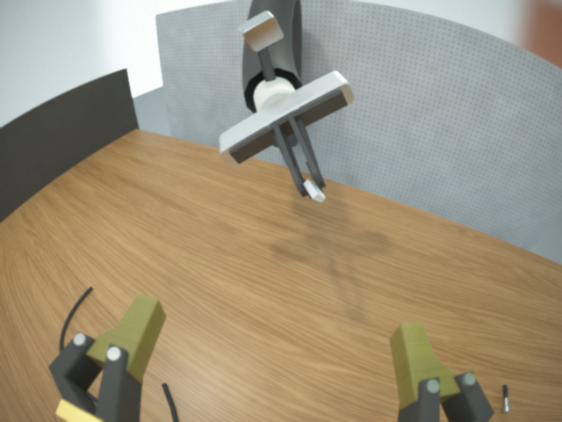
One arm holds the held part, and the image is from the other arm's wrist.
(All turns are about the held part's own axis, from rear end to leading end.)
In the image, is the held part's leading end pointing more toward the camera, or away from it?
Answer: toward
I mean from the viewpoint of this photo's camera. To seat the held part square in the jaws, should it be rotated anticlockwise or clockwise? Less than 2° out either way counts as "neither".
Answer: clockwise
